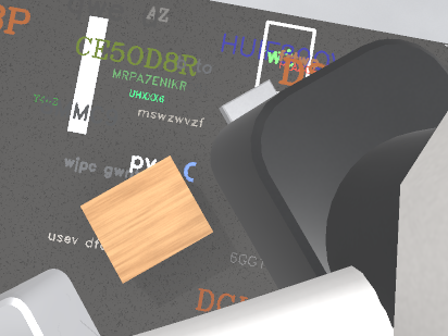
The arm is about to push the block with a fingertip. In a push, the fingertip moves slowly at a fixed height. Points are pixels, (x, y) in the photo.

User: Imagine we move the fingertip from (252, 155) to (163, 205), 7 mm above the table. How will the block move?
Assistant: It slides along with almost no turn.
